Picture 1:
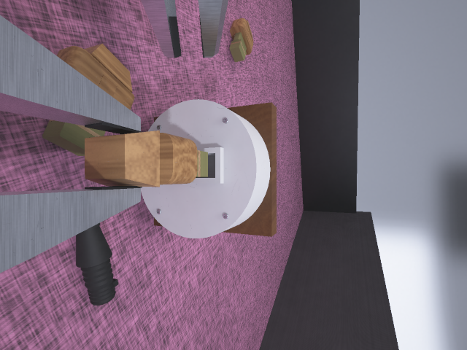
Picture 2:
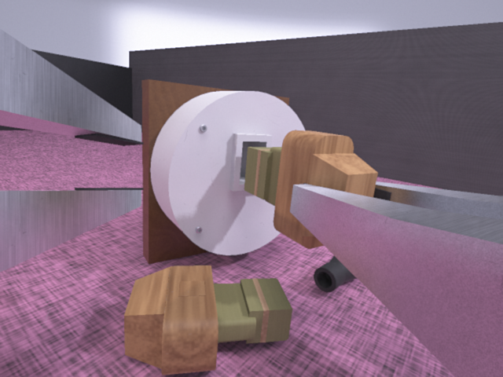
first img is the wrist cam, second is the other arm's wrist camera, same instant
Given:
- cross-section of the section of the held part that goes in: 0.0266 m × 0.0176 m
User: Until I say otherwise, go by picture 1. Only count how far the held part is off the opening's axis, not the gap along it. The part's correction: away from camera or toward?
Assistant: Toward the camera.

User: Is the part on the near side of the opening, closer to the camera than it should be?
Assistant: No

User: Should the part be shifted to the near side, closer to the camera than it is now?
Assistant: Yes
